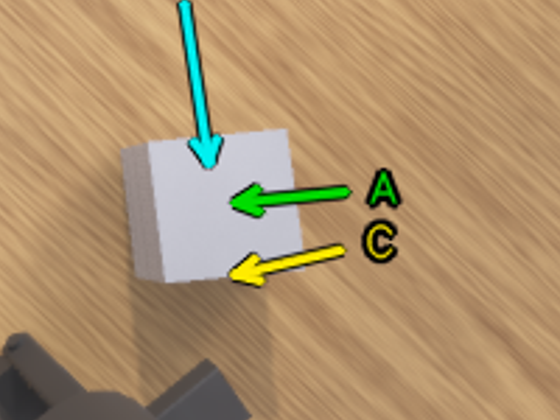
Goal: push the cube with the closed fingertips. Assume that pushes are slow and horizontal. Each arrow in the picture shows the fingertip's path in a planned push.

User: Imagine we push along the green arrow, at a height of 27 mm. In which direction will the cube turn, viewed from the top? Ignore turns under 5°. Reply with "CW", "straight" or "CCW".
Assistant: straight
